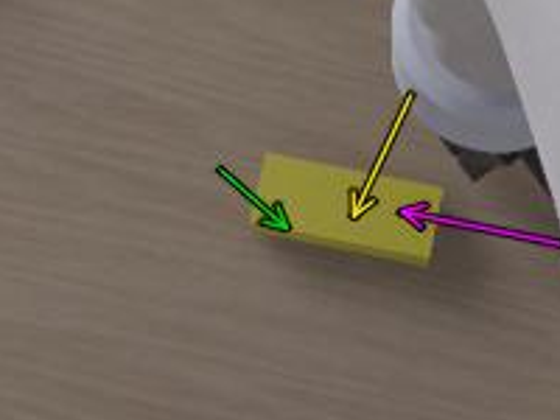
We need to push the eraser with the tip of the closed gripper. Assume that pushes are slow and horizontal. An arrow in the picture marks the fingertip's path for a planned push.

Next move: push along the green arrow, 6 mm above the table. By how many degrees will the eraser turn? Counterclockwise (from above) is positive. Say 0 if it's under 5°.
21
